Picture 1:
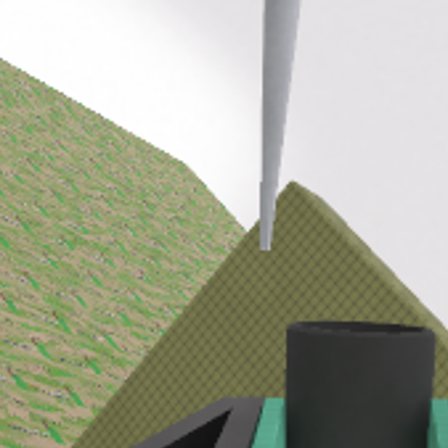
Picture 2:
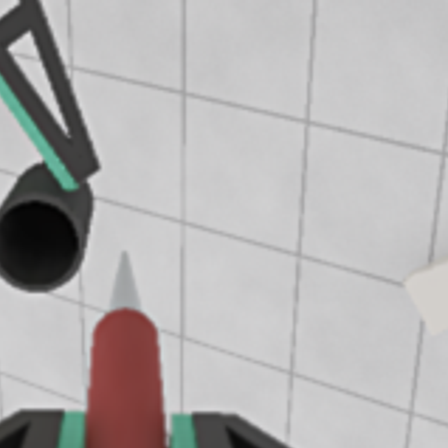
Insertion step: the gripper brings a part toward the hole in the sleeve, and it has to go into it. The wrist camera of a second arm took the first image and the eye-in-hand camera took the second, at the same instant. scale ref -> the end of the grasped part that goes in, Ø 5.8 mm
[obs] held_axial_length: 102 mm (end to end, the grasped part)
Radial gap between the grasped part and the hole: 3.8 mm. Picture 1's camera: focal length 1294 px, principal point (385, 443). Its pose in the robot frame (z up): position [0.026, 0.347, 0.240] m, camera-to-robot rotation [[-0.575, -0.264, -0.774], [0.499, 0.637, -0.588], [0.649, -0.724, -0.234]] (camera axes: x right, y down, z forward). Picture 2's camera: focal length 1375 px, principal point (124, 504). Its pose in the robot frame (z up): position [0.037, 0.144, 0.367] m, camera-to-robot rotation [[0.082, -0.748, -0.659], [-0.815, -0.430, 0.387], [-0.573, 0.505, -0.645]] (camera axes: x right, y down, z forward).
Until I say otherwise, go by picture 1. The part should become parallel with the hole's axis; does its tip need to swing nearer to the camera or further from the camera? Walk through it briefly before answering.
If it were straight, the part would be seen about 89° from end-on
It's seen about 92° from end-on
Its back end leans 92 - 89 = 3° further from the camera, so its tip points nearer to the camera
Final answer: Further

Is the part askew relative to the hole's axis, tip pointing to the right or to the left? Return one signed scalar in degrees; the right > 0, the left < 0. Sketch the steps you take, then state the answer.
Tip at (264, 249)
20 mm back along its center line: (277, 68)
If it were straight, that would be at (270, 65)
The difference has a component of 6.9 px to the right
At about 9.16 px/mm, that's 6.9 / 9.16 = 0.8 mm
Its back end leans asin(0.8 / 20) = 2° that way, so its tip points to the left
Final answer: -2

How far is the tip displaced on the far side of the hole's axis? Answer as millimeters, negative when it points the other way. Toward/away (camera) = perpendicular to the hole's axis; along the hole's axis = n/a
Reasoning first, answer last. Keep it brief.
Tip at (264, 249), hole at (361, 326)
Gap along the axis ≈ 7.5 mm
Pushed straight in, it lands at (262, 316)
Its miss has a component of 6.0 px further from the camera
Scale that way ≈ 0.69 px/mm
Offset = 6.0 / 0.69 = 8.7 mm
Final answer: +8.7

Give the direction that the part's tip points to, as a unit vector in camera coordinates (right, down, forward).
[-0.08, 0.99, 0.10]

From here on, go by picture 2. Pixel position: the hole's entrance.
(35, 243)

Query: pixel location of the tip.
(124, 254)

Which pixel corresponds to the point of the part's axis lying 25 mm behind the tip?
(124, 298)

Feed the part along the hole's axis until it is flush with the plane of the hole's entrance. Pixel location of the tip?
(124, 246)
